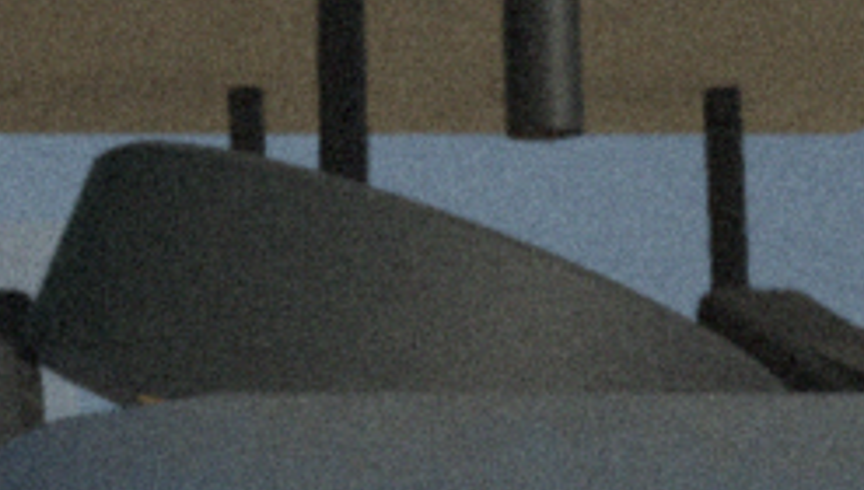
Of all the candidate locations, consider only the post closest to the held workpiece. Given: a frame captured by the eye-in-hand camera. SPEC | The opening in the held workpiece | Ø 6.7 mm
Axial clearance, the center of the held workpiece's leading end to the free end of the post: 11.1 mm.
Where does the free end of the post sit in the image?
(544, 134)
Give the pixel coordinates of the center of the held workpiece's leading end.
(432, 289)
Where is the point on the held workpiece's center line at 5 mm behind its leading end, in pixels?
(406, 354)
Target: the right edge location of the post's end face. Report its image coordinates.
(584, 132)
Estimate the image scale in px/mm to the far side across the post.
2.5
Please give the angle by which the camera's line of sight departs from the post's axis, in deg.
80°
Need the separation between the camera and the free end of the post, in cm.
13.9 cm
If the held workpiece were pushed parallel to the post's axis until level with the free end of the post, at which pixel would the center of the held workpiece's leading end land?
(428, 132)
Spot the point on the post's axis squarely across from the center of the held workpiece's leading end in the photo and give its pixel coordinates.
(549, 290)
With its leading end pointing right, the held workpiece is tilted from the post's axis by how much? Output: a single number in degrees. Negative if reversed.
+22
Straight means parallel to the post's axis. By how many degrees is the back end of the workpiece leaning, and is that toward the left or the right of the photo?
22°, toward the left.
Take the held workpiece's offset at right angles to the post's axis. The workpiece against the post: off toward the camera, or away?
toward the camera
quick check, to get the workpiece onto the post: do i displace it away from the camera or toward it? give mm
away from the camera, 3 mm
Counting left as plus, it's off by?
8 mm
